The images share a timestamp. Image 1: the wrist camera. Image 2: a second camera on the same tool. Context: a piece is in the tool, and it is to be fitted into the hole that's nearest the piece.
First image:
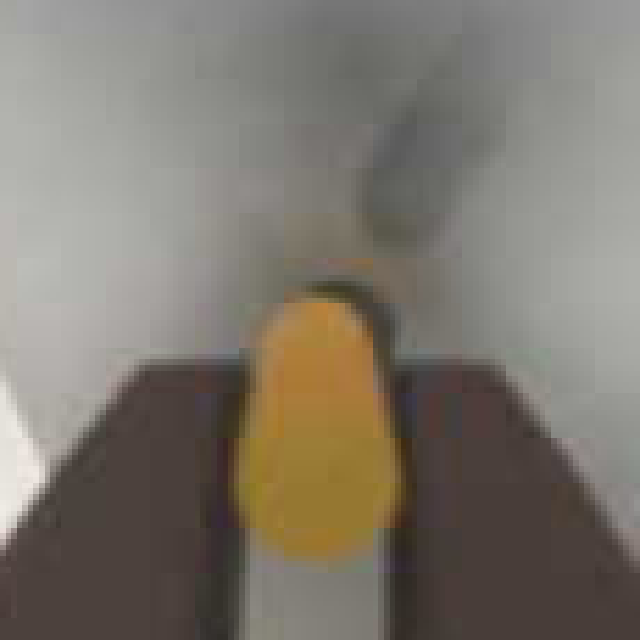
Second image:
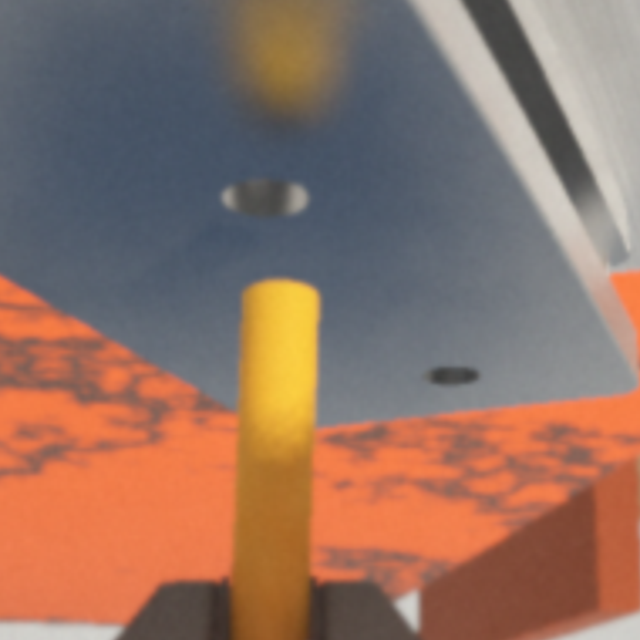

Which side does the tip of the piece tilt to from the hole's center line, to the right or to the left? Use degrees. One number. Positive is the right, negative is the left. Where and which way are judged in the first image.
-1

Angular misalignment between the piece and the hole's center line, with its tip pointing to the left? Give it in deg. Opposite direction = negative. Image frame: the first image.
1

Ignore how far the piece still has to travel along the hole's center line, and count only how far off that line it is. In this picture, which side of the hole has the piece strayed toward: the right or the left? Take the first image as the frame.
It has strayed toward the left.

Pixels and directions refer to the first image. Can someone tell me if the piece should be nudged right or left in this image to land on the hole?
It should be nudged right.
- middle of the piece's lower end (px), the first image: x=317, y=350
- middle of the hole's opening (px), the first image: x=341, y=335
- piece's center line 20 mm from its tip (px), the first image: x=317, y=391
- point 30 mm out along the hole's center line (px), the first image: x=335, y=395
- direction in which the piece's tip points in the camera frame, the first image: [-0.03, -0.09, 1.00]
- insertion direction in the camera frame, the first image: [0.00, -0.09, 1.00]
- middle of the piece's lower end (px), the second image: x=280, y=295
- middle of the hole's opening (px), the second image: x=265, y=198
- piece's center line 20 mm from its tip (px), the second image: x=273, y=510
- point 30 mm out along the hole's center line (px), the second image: x=261, y=511
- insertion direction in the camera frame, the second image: [0.00, -0.98, 0.19]
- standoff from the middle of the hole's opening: 1.0 cm
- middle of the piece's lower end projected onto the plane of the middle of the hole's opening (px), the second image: x=281, y=199
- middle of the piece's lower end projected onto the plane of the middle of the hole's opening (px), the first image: x=320, y=333
